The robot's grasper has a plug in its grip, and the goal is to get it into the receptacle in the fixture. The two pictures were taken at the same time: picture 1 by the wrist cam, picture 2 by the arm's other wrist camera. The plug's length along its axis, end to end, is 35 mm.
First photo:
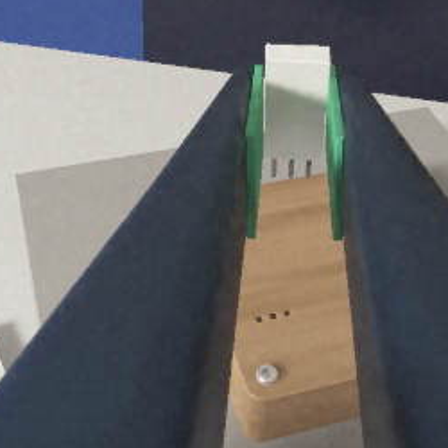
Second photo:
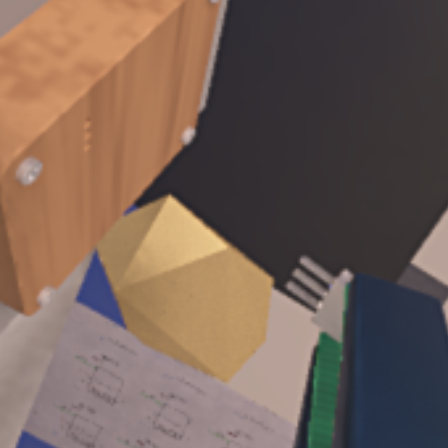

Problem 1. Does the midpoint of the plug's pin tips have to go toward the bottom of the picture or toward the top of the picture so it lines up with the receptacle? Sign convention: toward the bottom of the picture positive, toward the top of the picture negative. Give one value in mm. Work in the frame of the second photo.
-1.9
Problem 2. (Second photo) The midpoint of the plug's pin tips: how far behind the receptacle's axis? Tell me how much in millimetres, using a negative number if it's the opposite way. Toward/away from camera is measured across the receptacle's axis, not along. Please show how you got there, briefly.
The second photo: tip at x=295, y=271, receptacle at x=87, y=134
The first photo: tip at x=290, y=175, receptacle at x=273, y=315
Let g be the gap along the axis, d the offset away from the second photo's camera, and s the offset downward in the second photo
s ≈ 1.9 mm
In the second photo it looks 41.8 mm out along the axis: 0.94 g + 0.34 d = 41.8
In the first photo it looks 0.9 mm across the axis (right is positive): 0.6 d + 0.8 s = 0.9
Solving: g = 44.8 mm, d = -1.0 mm
So: -1.0
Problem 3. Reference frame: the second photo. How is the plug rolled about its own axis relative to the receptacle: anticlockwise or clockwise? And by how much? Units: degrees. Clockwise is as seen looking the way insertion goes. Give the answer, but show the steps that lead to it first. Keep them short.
Across its tip, its midline runs from x=287, y=285 to x=303, y=257
Matched to the receptacle, that would run from x=291, y=281 to x=298, y=261
So it's rolled about 21° clockwise
So: Clockwise, 21°
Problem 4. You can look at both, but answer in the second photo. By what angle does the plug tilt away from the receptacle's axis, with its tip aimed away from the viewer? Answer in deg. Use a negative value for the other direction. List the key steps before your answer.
If it were straight, the plug would be seen about 89° from end-on
It's seen about 79° from end-on
Its back end leans 89 - 79 = 10° toward the viewer, so its tip points away from the viewer
So: 10
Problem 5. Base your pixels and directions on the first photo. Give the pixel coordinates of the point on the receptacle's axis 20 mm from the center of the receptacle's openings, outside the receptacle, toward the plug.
x=279, y=254
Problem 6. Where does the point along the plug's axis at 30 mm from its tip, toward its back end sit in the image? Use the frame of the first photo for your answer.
x=297, y=71
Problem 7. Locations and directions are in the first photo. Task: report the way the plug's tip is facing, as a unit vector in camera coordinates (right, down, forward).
[0.01, 0.72, 0.69]
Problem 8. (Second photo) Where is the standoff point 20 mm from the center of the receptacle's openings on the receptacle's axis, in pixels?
x=185, y=193
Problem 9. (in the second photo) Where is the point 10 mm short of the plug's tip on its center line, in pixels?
x=337, y=302
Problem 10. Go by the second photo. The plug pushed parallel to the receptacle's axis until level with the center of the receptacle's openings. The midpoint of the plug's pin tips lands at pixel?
x=80, y=141
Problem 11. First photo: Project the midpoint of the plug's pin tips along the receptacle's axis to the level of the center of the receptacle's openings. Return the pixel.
x=277, y=322
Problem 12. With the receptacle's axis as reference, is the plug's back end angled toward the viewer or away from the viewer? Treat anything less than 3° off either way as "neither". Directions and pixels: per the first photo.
Toward
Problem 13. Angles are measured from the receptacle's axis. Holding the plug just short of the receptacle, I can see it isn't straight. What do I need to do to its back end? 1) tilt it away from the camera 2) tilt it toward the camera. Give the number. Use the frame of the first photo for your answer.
1
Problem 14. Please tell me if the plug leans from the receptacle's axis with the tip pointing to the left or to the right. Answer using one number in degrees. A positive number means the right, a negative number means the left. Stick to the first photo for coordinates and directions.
1
